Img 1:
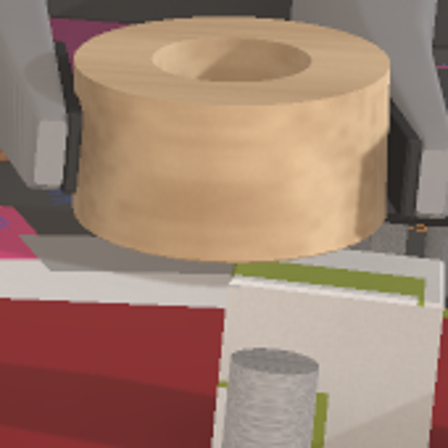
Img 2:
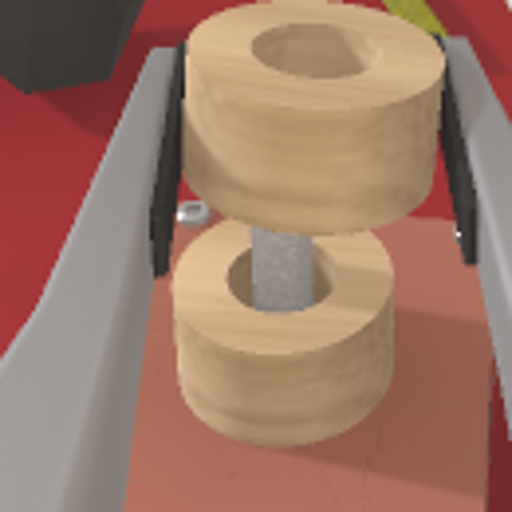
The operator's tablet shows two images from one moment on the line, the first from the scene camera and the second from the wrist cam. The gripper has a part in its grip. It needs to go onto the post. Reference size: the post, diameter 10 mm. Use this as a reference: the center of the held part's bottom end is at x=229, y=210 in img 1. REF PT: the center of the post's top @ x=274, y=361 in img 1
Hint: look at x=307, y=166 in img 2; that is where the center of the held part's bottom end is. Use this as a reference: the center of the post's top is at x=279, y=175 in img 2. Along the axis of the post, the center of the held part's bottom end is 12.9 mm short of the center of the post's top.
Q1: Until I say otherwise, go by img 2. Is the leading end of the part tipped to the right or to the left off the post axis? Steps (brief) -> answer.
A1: Leading end at x=307, y=166
10 mm back along its center line: x=312, y=103
If it were straight, that would be at x=306, y=106
The difference has a component of 6.6 px to the right
At about 7.03 px/mm, that's 6.6 / 7.03 = 0.9 mm
Its upper end leans asin(0.9 / 10) = 5° that way, so its leading end points to the left
=> left

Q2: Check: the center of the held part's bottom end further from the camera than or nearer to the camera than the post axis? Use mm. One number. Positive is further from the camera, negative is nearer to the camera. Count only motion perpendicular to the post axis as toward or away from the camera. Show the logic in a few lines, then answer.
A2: Img 2: leading end at x=307, y=166, post at x=279, y=175
Img 1: leading end at x=229, y=210, post at x=274, y=361
Let g be the gap along the axis, d the offset away from img 2's camera, and s the offset to the right in img 2
s ≈ 4.4 mm
In img 2 it looks 1.0 mm out along the axis: 0.82 g + 0.57 d - 0.01 s = 1.0
In img 1 it looks 16.7 mm out along the axis: 0.96 g - 0.27 d - 0.04 s = 16.7
Solving: g = 12.9 mm, d = -16.7 mm
=> -16.7

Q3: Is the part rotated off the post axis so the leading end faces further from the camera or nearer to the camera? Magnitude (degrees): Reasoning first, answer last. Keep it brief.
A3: If it were straight, the part would be seen about 55° from end-on
It's seen about 61° from end-on
Its upper end leans 61 - 55 = 6° further from the camera, so its leading end points nearer to the camera
=> nearer, 6°
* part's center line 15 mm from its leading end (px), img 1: x=231, y=87
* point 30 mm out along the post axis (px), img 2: x=272, y=8
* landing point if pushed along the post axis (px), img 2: x=310, y=240
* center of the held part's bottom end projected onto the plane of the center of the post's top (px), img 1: x=218, y=317

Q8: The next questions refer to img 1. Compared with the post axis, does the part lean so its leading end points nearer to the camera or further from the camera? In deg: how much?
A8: further, 6°
